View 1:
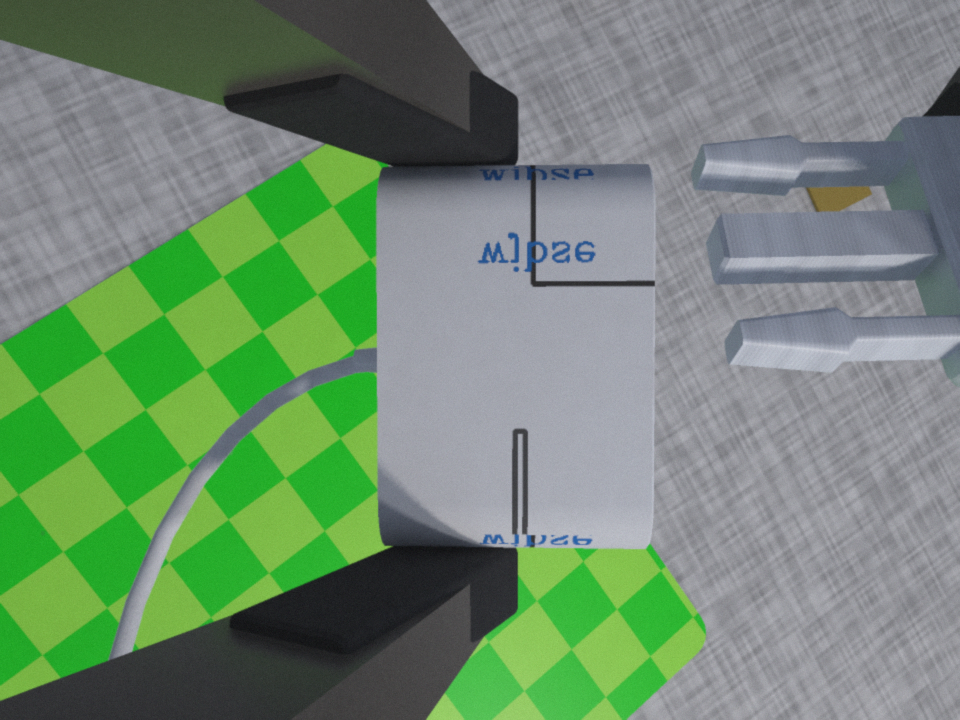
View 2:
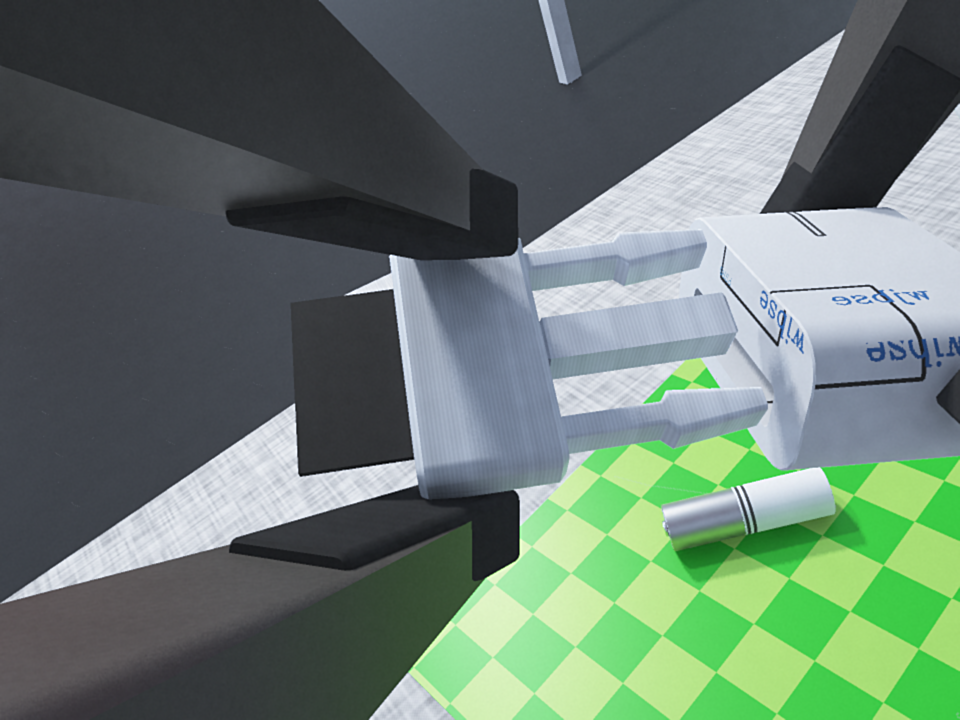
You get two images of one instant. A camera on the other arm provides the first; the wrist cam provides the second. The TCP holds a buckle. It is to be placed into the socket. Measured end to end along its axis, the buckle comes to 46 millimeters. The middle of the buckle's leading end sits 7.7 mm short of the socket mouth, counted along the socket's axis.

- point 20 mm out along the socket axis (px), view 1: (775, 360)
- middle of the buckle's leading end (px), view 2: (727, 323)
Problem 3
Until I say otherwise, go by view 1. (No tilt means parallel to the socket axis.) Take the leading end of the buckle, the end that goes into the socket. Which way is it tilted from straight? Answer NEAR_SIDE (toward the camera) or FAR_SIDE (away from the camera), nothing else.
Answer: NEAR_SIDE
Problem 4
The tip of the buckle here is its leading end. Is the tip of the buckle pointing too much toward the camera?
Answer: Yes
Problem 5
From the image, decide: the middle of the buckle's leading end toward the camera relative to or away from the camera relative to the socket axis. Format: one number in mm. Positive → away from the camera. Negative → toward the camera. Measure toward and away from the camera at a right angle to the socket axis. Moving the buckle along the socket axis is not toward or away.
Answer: -13.4
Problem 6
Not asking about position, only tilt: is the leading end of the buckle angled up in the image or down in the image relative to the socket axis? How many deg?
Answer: down, 1°
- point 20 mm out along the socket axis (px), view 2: (609, 359)
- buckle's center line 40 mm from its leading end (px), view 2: (445, 363)
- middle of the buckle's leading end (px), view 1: (714, 249)
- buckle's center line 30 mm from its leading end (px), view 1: (949, 244)
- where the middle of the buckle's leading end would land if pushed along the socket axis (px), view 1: (652, 250)
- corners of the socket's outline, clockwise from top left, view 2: (695, 285), (775, 390), (766, 430), (690, 320)
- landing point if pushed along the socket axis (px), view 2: (780, 319)
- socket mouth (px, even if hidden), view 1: (635, 360)
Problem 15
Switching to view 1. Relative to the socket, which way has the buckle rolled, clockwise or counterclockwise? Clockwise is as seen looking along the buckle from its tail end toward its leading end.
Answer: clockwise
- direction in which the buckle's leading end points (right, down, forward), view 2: [0.99, -0.14, 0.06]
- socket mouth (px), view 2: (727, 350)
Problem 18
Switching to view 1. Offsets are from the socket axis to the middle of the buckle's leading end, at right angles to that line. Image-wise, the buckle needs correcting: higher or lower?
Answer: Lower
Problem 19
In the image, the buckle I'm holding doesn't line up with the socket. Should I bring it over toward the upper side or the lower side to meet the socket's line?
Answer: lower
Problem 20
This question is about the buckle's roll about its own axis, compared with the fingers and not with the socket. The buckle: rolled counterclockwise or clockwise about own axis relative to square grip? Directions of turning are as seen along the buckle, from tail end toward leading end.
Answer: counterclockwise
